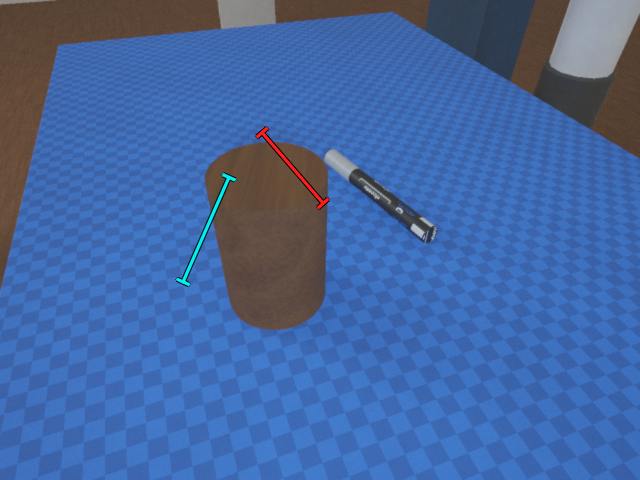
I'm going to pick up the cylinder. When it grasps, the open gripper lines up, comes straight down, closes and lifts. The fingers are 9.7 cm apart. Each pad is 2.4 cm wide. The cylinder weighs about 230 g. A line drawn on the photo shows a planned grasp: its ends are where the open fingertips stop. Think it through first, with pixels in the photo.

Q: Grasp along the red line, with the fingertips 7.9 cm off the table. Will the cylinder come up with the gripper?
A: Open fingertips: (262, 132) and (323, 203)
Way in: a finger hits the cylinder at (308, 182).
Answer: No.
